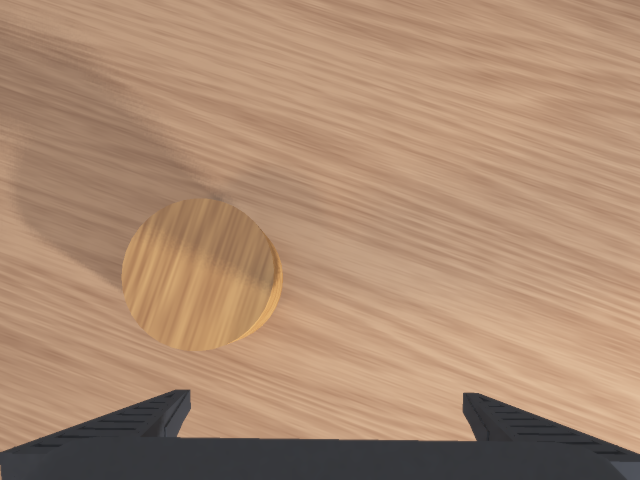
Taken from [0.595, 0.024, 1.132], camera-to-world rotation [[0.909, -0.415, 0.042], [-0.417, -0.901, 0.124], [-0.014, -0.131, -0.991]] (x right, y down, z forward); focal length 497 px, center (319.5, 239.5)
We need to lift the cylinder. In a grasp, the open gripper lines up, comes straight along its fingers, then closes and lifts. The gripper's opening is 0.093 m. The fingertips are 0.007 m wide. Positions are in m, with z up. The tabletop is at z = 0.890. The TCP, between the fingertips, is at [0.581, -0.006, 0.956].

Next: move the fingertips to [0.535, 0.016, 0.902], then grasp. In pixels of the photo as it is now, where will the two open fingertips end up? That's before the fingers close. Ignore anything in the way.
[111, 375] and [316, 378]

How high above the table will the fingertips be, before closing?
0.012 m

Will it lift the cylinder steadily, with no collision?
No.
